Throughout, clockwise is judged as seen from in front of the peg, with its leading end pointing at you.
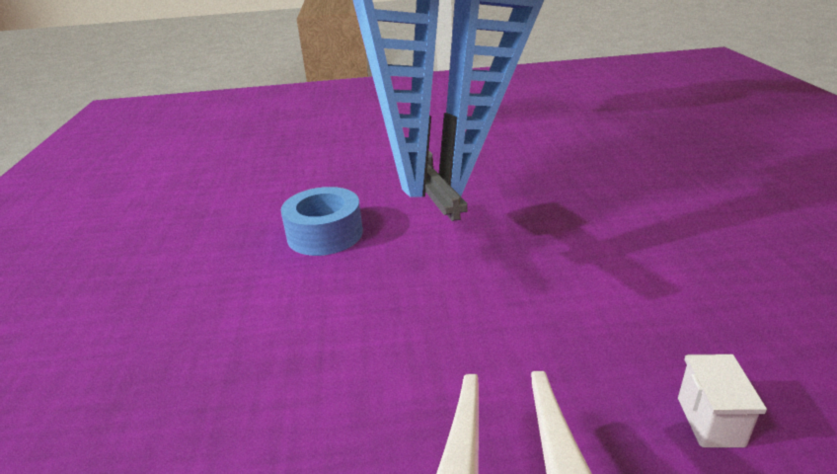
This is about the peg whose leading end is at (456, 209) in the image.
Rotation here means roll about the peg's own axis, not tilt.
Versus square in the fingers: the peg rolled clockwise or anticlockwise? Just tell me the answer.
anticlockwise
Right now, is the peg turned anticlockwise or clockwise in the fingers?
anticlockwise
